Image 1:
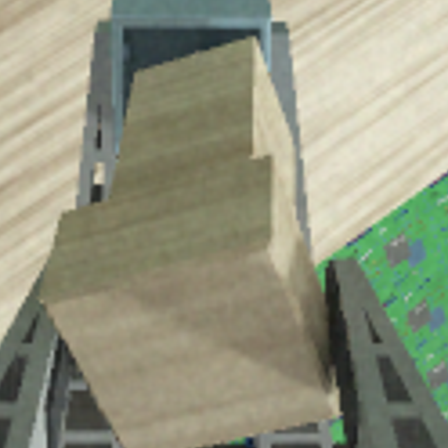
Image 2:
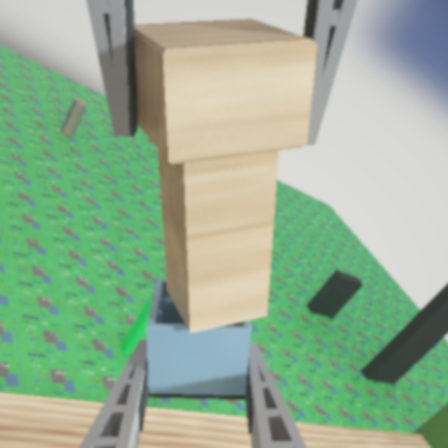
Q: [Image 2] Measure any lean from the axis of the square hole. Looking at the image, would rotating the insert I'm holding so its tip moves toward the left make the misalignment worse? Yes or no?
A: No
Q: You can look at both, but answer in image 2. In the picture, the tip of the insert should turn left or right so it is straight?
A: left
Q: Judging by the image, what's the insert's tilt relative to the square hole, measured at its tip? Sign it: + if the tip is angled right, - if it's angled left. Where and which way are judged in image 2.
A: 3°
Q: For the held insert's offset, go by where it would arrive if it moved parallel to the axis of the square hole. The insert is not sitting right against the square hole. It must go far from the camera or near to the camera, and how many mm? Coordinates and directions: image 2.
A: Far from the camera, by 2.8 mm.
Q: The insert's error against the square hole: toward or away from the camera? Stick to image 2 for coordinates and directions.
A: Toward
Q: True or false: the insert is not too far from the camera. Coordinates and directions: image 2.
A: True
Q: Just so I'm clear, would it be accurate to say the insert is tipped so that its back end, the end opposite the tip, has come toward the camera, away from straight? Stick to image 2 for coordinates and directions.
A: Yes
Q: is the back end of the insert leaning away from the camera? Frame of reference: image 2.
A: no
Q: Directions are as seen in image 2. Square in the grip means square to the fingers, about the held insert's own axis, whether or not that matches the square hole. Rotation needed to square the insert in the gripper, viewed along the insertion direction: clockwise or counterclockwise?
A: Clockwise
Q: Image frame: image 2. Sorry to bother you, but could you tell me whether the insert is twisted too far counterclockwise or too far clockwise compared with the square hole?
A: Counterclockwise
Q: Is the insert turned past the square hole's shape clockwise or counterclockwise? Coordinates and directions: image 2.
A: counterclockwise
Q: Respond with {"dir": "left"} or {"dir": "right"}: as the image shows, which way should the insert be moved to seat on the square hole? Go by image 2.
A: {"dir": "left"}
